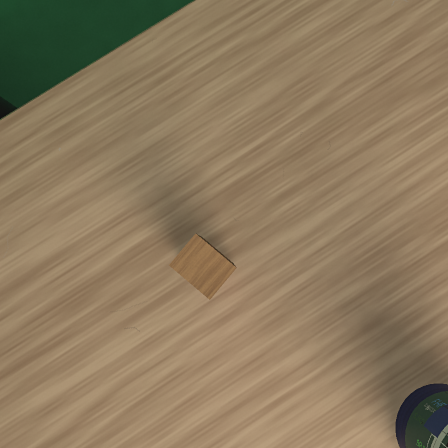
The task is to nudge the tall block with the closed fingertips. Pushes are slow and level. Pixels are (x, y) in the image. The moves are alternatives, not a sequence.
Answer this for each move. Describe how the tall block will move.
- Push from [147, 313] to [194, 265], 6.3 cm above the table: It starts to tip over.
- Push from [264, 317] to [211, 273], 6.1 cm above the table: It starts to tip over.
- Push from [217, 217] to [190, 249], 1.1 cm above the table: It slides, and turns counterclockwise by about 40° (seen from above).
